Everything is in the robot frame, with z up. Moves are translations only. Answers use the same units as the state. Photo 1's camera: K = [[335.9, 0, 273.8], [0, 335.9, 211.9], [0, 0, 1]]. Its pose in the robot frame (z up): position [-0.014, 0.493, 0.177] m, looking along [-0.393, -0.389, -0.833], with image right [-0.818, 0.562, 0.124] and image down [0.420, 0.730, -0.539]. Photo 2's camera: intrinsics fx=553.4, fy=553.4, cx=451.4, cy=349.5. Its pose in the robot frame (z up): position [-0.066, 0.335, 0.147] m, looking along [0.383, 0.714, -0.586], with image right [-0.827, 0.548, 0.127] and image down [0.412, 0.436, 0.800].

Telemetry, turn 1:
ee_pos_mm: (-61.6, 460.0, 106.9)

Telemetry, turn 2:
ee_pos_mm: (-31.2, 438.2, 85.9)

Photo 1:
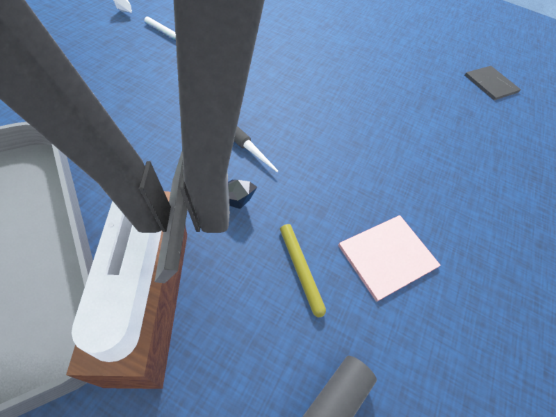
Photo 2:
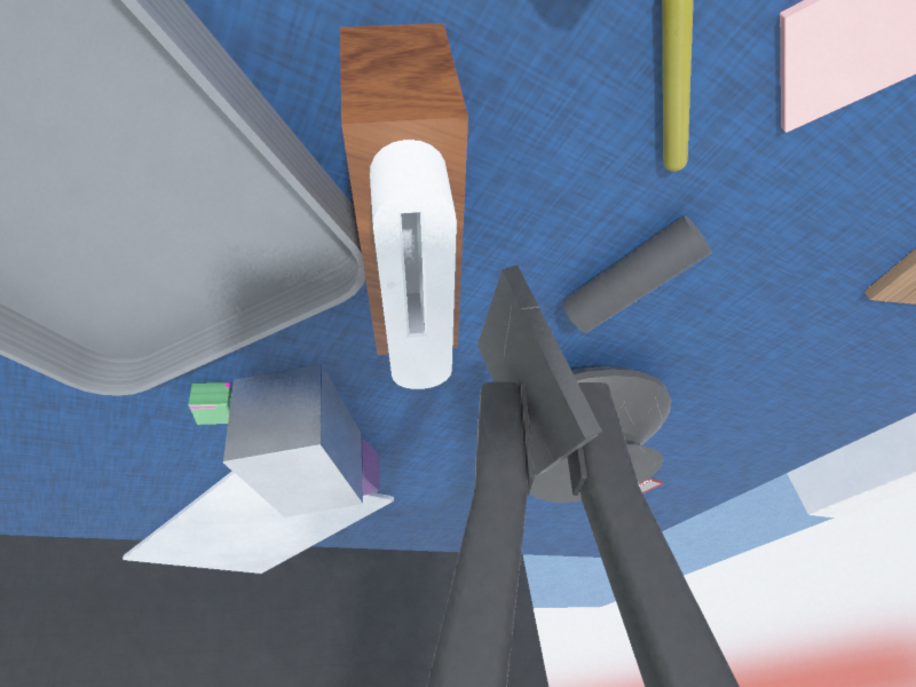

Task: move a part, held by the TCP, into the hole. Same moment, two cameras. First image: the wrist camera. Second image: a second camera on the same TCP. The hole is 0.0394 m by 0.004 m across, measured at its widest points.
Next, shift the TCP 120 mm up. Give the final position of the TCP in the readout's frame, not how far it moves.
(-31.2, 438.2, 205.9)

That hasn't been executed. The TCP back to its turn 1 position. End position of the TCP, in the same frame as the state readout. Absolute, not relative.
(-61.6, 460.0, 106.9)

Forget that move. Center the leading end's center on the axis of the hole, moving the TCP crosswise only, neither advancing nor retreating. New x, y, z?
(-18.9, 424.9, 85.9)
